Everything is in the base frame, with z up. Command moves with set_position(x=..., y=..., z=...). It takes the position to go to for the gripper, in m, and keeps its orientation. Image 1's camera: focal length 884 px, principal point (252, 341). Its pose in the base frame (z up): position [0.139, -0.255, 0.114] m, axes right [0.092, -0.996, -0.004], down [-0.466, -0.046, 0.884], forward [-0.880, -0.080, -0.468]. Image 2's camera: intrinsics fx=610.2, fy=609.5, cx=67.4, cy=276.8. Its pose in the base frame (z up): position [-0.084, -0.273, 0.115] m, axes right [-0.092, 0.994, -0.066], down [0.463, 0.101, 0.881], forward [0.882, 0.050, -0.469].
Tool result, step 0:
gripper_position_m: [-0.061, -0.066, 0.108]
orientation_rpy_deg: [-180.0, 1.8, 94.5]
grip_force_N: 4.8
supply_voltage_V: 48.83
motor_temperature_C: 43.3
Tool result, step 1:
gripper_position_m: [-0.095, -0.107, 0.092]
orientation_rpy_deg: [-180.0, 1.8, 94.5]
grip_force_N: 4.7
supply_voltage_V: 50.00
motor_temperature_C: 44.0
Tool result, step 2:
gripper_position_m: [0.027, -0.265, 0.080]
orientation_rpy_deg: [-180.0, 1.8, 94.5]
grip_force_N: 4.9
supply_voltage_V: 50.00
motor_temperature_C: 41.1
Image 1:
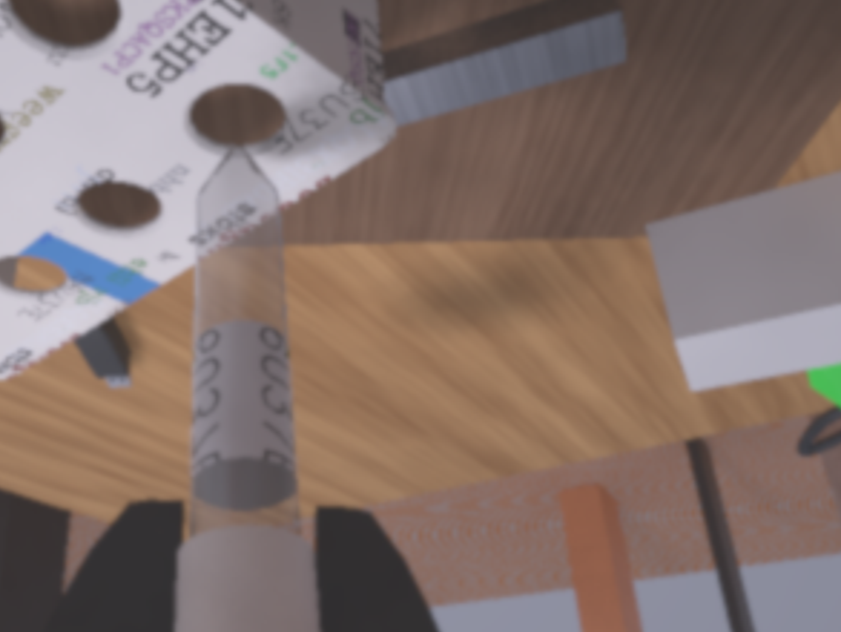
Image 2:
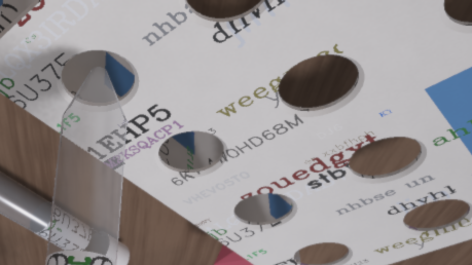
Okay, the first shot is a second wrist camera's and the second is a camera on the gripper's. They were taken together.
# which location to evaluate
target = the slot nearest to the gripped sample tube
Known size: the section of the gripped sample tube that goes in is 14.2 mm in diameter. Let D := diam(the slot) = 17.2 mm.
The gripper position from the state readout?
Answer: [0.027, -0.265, 0.080]
